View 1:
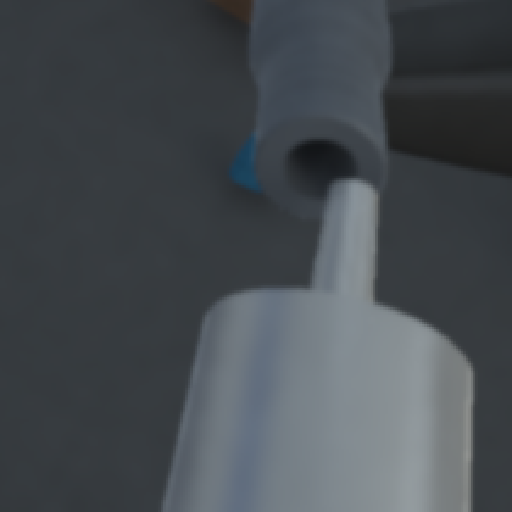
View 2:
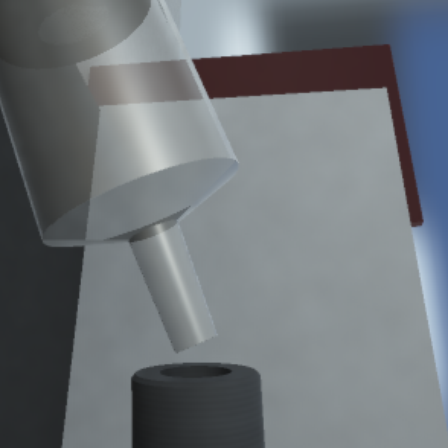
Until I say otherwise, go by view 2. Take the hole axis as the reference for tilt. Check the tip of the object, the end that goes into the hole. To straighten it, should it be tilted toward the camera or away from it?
Away from it

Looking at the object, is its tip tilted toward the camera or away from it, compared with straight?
toward

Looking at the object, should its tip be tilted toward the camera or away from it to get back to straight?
away

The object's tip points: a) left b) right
b

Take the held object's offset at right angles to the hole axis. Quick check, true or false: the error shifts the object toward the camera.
True

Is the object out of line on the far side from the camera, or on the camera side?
On the camera side, 3.2 mm.
